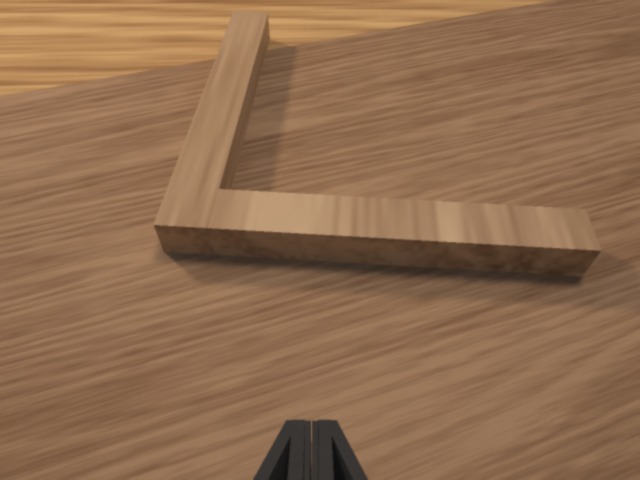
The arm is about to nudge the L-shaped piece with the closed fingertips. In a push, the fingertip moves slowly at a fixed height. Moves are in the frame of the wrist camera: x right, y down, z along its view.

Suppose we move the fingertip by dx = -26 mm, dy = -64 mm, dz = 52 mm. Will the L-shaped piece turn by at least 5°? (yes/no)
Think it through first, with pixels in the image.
The push goes from (311, 448) to (232, 182).
In the image, it goes mostly up.
The center of mass is at (295, 158).
The push's line passes left of the center of mass.
Pushing up, left of the center of mass, turns it clockwise.
Answer: yes

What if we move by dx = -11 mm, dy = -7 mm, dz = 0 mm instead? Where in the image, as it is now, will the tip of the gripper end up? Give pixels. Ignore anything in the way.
(260, 415)
